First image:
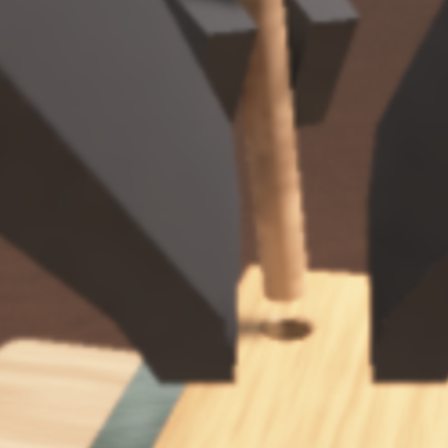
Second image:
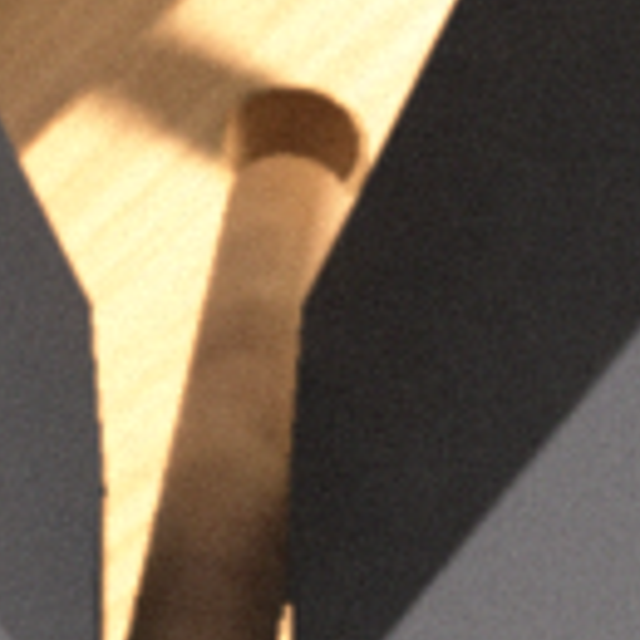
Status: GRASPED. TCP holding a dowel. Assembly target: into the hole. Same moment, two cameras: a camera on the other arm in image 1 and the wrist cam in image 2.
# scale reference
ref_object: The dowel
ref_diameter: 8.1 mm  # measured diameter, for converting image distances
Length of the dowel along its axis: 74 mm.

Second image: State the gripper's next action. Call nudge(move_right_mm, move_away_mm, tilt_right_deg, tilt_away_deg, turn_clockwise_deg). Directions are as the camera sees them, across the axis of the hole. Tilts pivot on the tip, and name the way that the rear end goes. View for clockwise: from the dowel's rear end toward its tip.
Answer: nudge(0.2, 0.3, 5, 0, 0)
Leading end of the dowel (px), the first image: [285, 291]
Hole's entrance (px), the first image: [287, 327]
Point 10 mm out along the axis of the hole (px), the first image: [286, 280]
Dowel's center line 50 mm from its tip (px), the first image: [258, 23]
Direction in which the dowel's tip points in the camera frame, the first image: [0.08, 0.84, 0.53]
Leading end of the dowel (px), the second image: [287, 210]
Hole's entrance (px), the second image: [291, 152]
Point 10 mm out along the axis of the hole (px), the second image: [289, 235]
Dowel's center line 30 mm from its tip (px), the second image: [230, 502]
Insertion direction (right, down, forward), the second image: [0.04, -0.70, 0.71]
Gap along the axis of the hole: 8 mm
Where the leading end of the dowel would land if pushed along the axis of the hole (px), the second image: [289, 149]
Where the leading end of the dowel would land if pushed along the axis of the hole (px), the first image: [285, 327]
